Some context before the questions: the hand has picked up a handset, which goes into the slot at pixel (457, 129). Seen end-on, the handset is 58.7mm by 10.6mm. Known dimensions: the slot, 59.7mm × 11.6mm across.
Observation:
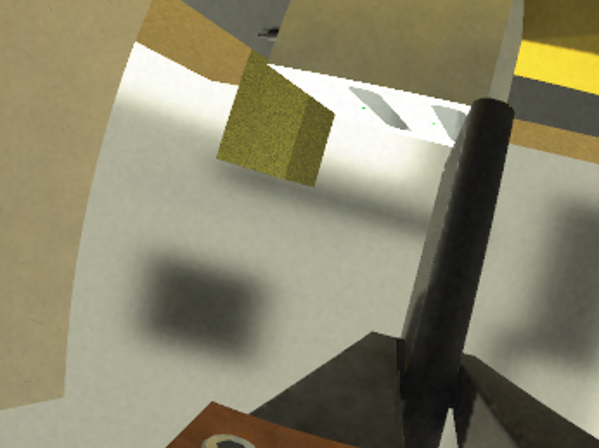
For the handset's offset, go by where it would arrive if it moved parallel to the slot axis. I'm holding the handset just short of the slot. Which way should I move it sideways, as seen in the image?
Left.
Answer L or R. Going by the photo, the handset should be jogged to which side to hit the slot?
L
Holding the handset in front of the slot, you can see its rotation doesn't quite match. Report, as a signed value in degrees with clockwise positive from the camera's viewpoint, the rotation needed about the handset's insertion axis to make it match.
-13 degrees
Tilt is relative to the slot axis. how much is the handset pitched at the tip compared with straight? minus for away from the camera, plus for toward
-13°
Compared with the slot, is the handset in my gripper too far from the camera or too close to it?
It's too close to the camera.
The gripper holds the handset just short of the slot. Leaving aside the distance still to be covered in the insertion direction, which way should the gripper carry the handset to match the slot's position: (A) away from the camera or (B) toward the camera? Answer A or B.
A
